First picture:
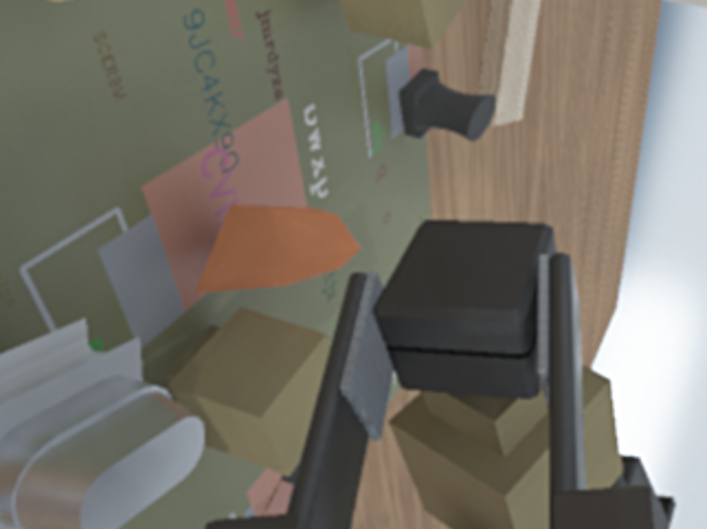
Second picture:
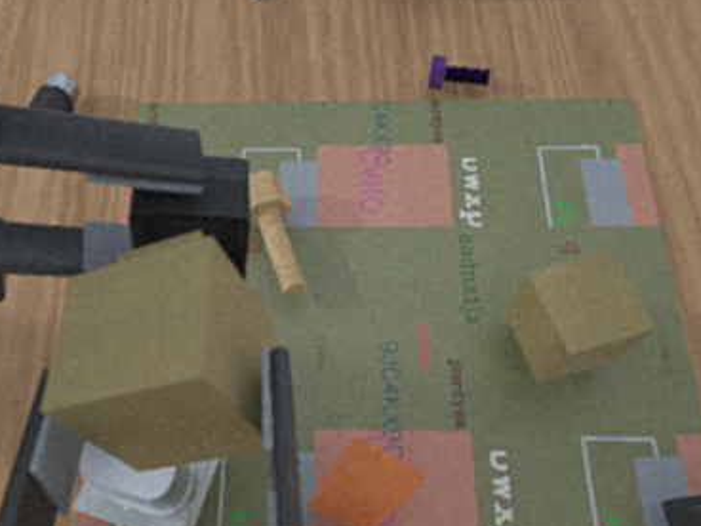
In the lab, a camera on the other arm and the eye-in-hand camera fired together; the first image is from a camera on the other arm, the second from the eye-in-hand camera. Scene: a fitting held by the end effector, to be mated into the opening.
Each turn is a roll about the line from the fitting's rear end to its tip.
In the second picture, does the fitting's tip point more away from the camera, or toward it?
away
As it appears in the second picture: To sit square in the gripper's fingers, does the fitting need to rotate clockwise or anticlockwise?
clockwise
